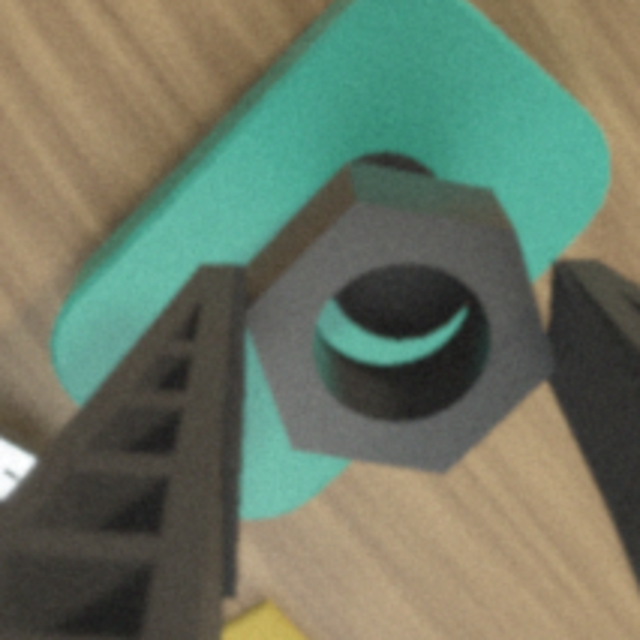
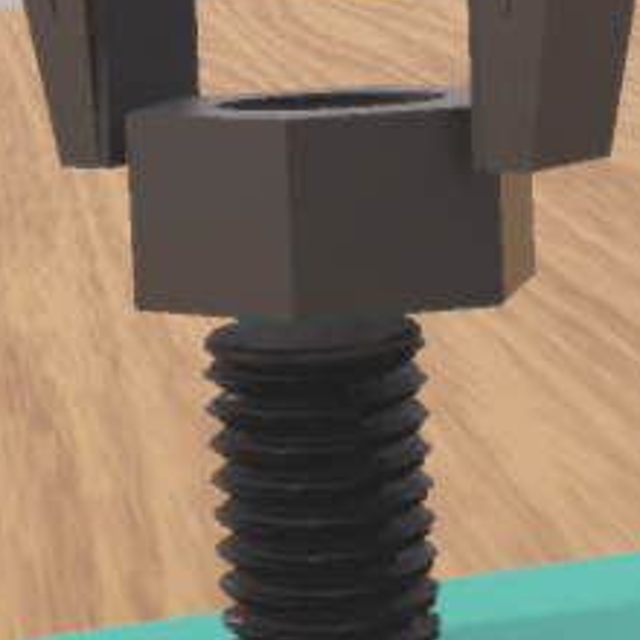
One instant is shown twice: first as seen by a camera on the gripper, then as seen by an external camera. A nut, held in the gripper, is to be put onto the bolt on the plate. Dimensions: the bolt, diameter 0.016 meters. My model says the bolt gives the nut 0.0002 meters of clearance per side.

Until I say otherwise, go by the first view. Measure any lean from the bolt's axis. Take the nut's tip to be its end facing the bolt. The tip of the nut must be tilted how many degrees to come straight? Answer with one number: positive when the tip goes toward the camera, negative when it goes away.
-3°
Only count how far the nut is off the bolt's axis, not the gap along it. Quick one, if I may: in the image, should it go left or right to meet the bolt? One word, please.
right
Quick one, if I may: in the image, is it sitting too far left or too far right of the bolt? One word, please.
left
